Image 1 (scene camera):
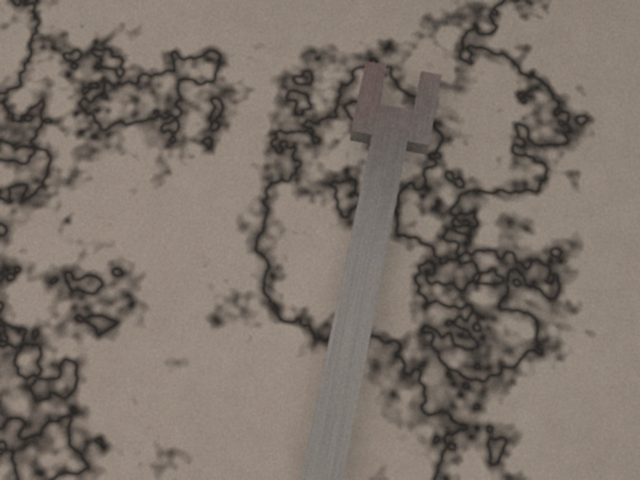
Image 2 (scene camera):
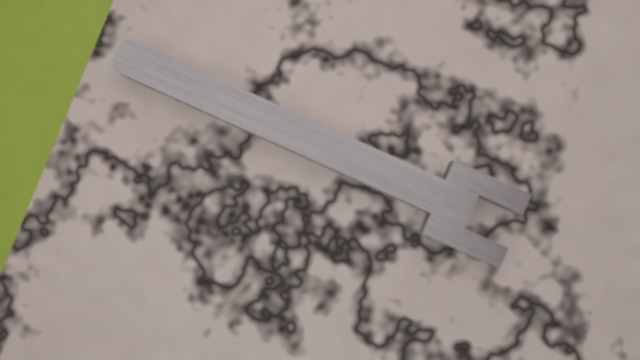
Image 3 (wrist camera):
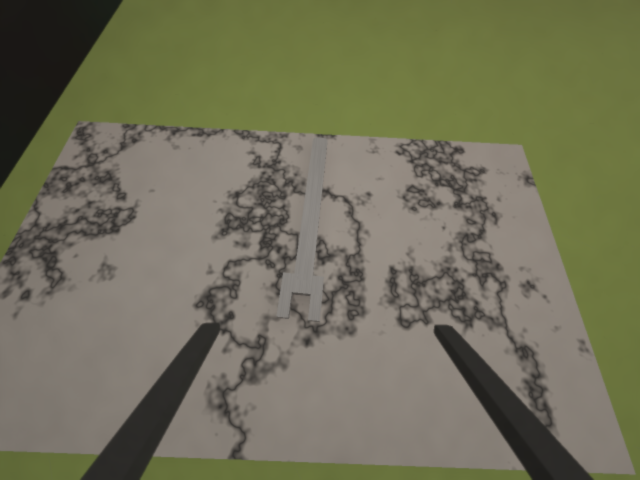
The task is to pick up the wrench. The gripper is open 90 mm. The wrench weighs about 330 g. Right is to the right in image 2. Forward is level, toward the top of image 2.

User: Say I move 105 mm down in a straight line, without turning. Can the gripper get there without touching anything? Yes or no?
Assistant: Yes
